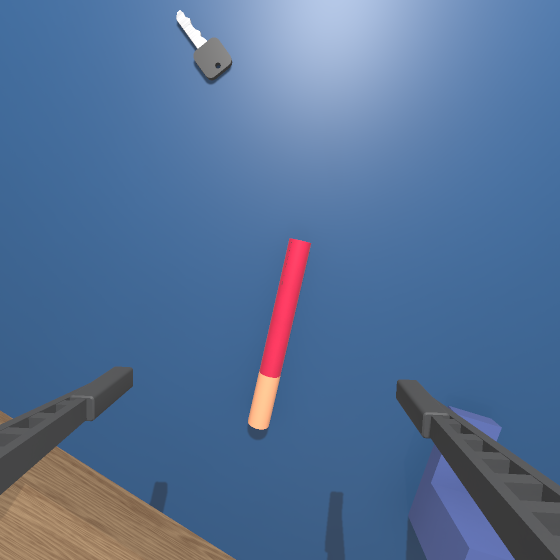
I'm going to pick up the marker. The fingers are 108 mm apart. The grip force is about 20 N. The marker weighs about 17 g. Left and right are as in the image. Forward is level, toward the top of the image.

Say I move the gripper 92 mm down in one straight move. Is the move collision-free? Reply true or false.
true

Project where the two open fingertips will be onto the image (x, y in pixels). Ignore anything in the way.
(195, 326) and (354, 333)
